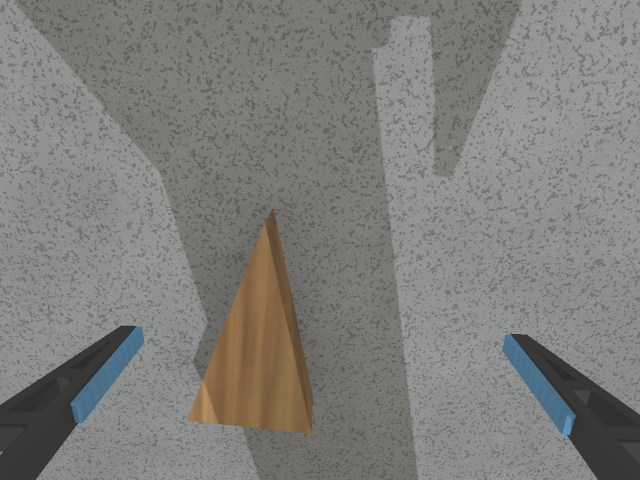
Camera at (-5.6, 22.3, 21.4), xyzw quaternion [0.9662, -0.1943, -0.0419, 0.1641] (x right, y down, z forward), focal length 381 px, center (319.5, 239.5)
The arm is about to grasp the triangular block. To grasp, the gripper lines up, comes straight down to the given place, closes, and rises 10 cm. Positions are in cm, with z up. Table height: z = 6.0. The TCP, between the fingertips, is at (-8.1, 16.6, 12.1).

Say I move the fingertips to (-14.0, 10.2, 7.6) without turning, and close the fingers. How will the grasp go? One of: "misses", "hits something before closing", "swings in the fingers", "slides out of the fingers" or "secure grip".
misses
